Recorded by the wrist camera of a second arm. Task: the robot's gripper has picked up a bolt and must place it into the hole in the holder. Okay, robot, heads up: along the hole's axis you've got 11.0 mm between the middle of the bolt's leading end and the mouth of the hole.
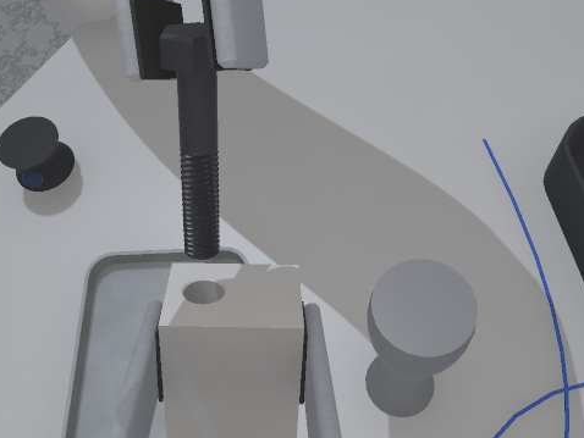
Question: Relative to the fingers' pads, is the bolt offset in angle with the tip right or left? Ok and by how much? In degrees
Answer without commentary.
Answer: 13° left

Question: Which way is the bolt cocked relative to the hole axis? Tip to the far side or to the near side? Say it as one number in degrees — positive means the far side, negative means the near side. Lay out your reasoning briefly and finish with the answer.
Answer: Tip at (202, 250)
30 mm back along its center line: (198, 124)
If it were straight, that would be at (198, 124)
The difference has a component of 0.1 px to the near side
At about 1.81 px/mm, that's 0.1 / 1.81 = 0.1 mm
Its rear end leans asin(0.1 / 30) = 0° that way
Answer: 0

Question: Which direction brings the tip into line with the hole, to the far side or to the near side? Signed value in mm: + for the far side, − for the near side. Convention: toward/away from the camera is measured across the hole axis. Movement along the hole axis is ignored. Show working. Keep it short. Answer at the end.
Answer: Tip at (202, 250), hole at (203, 290)
Gap along the axis ≈ 11.0 mm
Pushed straight in, it lands at (203, 291)
Its miss has a component of 0.5 px to the near side
Scale that way ≈ 2.55 px/mm
Offset = 0.5 / 2.55 = 0.2 mm
Answer: 0.2
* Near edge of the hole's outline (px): (204, 302)
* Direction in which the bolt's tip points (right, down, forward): [-0.02, 0.87, 0.49]
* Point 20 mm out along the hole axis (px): (201, 215)
